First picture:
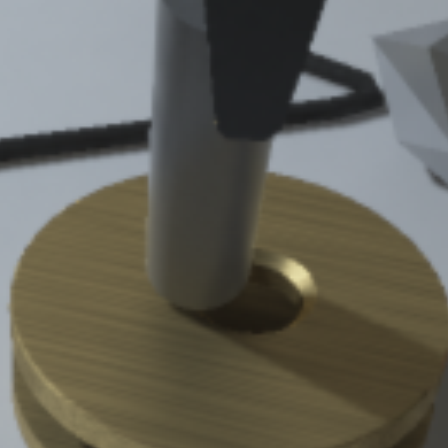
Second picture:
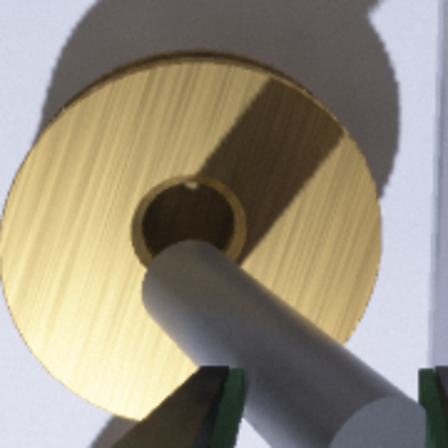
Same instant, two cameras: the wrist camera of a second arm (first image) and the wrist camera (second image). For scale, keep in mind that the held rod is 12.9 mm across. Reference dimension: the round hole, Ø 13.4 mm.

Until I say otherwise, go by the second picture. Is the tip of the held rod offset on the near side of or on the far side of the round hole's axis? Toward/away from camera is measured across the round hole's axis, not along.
far side
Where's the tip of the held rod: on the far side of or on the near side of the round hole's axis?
far side
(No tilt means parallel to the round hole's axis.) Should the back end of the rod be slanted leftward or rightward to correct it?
It should be slanted leftward.
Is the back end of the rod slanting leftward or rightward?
It slants rightward.
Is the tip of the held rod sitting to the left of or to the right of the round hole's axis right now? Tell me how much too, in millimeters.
left, 1 mm
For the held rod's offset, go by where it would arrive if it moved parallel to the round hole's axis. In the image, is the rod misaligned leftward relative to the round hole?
Yes
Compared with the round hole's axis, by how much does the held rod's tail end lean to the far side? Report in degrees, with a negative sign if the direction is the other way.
+3
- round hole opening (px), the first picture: (250, 289)
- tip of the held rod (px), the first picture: (197, 263)
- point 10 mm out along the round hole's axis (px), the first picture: (258, 225)
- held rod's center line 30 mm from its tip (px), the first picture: (213, 119)
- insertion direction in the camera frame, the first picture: [-0.01, 0.72, 0.70]
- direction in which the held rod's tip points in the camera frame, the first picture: [0.02, 0.43, 0.90]
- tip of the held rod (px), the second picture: (186, 284)
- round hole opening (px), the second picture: (189, 230)
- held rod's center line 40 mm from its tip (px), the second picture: (322, 408)
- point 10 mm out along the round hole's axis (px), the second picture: (190, 251)
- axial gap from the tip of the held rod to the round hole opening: 4 mm
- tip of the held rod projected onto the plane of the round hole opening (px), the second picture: (185, 275)
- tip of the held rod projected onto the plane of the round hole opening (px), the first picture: (195, 285)
